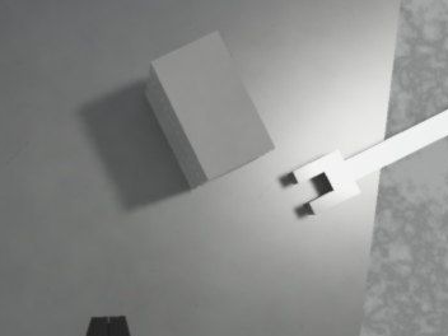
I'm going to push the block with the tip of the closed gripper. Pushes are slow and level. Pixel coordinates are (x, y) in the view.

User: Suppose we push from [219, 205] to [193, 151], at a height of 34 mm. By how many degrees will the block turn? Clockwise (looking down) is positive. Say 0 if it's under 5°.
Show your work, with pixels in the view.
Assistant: In the view, it goes mostly up.
The center of mass is at [203, 118].
The push's line passes left of the center of mass.
Pushing up, left of the center of mass, turns it clockwise.
Answer: 18
